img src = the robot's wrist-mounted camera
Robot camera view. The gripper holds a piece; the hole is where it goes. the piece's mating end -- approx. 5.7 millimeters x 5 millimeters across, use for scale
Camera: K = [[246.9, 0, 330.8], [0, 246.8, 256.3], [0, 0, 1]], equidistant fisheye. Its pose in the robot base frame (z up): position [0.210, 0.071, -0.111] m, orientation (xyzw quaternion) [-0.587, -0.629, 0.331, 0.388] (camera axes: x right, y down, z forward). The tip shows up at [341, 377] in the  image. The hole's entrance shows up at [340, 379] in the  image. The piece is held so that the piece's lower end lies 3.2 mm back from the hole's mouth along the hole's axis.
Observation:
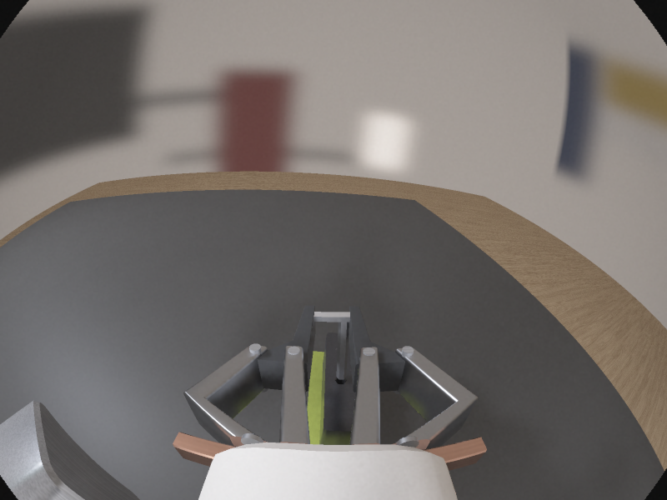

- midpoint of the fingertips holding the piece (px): [332, 319]
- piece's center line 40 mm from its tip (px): [343, 321]
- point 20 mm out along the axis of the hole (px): [345, 360]
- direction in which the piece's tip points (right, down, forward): [-0.01, 0.96, 0.29]
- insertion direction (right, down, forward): [-0.10, 0.87, 0.48]
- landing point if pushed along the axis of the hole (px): [340, 379]
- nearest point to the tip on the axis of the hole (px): [341, 377]

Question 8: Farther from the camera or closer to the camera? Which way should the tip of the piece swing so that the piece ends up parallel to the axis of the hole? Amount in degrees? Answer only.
farther, 11°

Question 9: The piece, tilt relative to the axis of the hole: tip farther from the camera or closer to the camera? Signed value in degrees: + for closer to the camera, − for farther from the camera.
11

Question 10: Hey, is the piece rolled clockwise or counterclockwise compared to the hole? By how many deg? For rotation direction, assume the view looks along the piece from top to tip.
Hard to tell from this view: somewhere between 18° clockwise and 13° counterclockwise. I'd look again from closer, or from another side.

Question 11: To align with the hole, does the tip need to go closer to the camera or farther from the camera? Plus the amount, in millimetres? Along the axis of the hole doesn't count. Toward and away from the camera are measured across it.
0.0 mm

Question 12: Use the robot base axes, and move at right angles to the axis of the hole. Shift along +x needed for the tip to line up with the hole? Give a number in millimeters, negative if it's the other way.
0.0

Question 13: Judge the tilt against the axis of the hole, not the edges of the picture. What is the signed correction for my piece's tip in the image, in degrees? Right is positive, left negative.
-7°

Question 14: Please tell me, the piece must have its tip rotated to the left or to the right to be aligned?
To the left.

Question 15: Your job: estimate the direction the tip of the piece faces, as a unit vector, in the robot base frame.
[0.21, 0.09, -0.97]

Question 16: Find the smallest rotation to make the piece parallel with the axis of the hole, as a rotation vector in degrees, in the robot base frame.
[-5, 12, 0]
